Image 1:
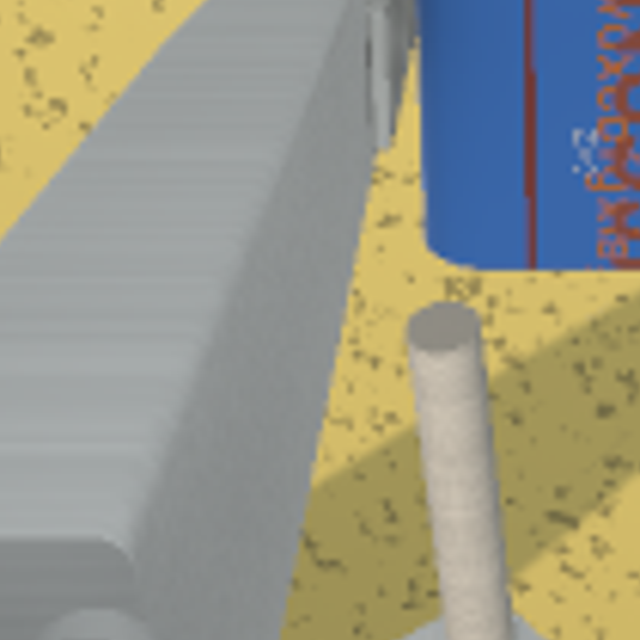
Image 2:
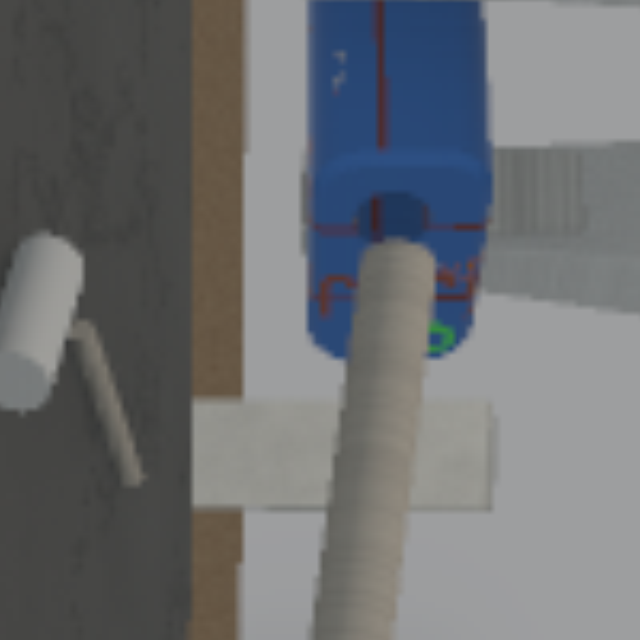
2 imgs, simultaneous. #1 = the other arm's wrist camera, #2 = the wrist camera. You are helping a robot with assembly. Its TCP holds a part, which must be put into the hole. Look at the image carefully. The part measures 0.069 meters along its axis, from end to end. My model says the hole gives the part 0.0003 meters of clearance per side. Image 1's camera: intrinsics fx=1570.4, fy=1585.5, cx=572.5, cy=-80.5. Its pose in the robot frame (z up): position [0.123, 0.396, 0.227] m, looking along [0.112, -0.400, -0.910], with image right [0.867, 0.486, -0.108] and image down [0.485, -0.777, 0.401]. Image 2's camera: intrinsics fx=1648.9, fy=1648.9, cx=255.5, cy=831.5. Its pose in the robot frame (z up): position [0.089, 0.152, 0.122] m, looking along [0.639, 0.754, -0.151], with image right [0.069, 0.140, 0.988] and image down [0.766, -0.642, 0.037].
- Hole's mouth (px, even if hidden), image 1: [519, 217]
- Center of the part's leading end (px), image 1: [443, 326]
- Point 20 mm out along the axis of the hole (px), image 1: [521, 405]
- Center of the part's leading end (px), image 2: [398, 264]
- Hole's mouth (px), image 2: [392, 219]
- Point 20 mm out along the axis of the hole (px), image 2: [396, 390]
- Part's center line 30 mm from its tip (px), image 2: [361, 556]
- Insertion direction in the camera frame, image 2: [0.01, -0.94, 0.35]
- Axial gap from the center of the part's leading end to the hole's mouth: 0.011 m
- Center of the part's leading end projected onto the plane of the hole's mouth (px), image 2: [396, 166]
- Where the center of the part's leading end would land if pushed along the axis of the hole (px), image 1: [439, 217]
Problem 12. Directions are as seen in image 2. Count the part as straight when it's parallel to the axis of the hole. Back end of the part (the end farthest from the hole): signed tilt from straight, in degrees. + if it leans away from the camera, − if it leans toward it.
2.9°
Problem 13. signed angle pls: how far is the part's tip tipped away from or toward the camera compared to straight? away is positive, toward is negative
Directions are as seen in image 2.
-2.9°
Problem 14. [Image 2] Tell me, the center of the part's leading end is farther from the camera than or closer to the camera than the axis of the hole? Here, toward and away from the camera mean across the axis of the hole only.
Closer
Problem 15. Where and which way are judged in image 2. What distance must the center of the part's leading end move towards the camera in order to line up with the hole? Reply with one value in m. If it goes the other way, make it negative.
-0.007
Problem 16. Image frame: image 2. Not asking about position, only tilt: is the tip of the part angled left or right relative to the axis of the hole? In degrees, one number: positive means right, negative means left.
7.5
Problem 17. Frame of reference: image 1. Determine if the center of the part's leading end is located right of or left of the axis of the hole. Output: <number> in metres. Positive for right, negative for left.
-0.007
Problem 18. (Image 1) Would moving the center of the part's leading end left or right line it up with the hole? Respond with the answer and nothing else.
Right
